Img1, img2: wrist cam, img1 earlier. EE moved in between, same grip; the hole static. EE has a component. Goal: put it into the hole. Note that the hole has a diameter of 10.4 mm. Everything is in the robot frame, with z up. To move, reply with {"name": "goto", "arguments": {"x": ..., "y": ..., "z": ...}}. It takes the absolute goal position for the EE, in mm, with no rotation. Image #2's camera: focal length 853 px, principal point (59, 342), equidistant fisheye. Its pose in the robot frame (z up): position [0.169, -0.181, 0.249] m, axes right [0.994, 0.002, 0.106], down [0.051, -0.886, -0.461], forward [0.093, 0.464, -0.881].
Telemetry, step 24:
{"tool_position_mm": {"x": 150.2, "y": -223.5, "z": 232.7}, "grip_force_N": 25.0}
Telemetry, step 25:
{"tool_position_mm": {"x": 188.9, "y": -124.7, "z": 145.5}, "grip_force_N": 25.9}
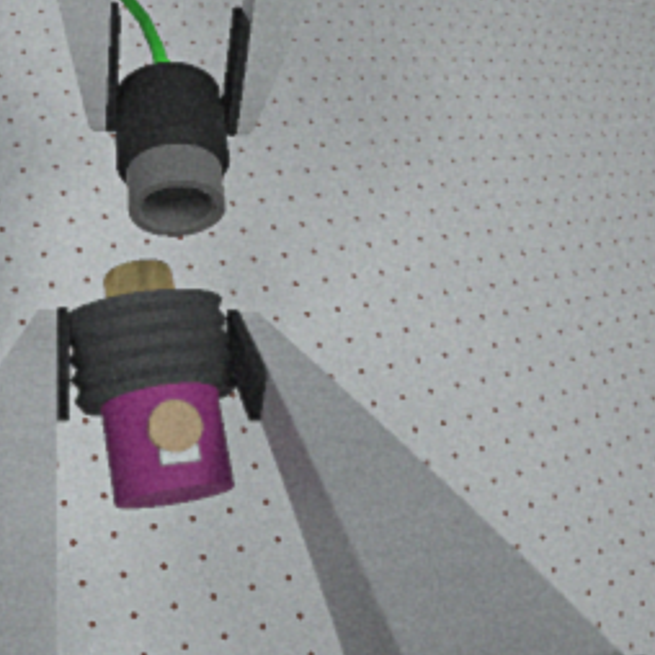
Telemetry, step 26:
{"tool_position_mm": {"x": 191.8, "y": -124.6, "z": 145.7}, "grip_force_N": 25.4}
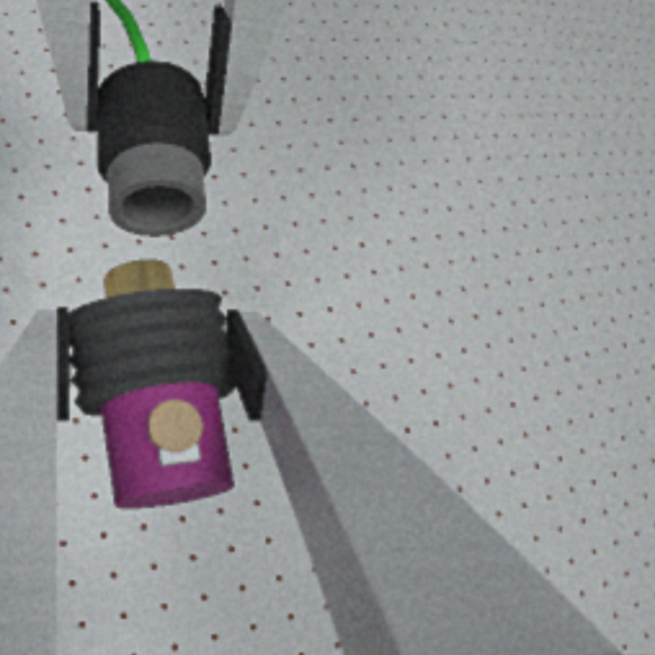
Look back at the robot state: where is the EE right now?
{"x": 191.8, "y": -124.6, "z": 145.7}
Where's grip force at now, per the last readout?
25.4 N
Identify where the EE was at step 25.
{"x": 188.9, "y": -124.7, "z": 145.5}
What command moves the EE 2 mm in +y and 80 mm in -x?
{"name": "goto", "arguments": {"x": 111.8, "y": -122.6, "z": 145.7}}
